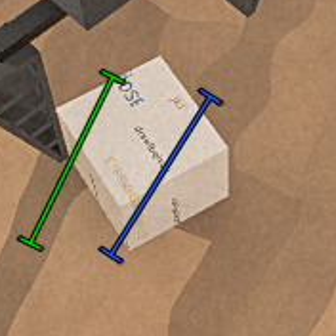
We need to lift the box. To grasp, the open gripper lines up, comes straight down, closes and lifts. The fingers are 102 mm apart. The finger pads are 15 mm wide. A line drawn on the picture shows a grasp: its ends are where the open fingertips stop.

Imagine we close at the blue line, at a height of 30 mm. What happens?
It's held firmly, and lifts cleanly.
